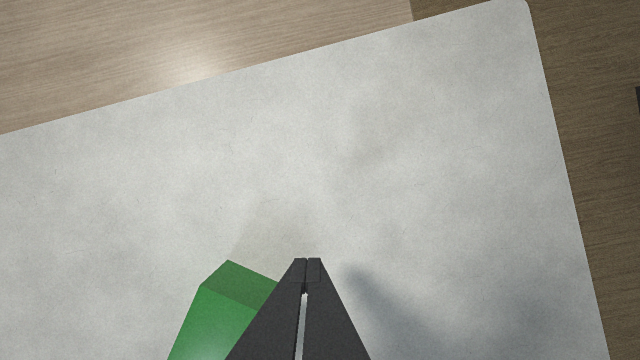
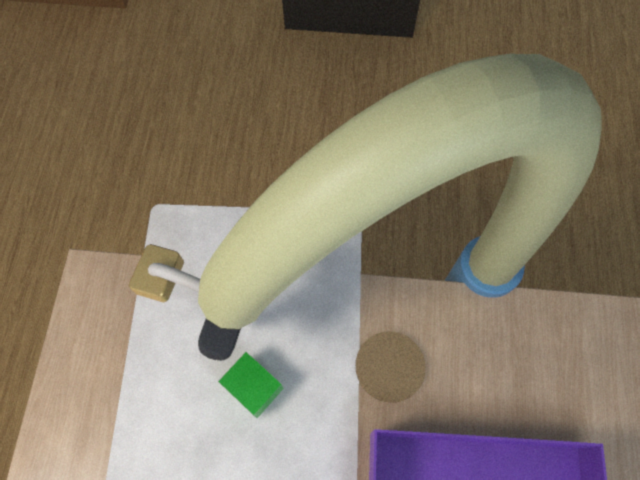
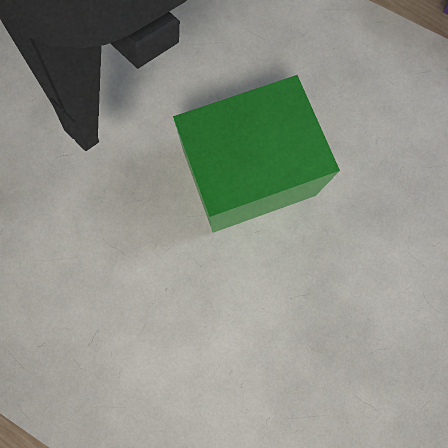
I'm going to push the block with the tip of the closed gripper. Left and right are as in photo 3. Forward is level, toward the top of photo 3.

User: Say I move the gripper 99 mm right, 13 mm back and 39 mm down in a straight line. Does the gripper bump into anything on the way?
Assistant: Yes.
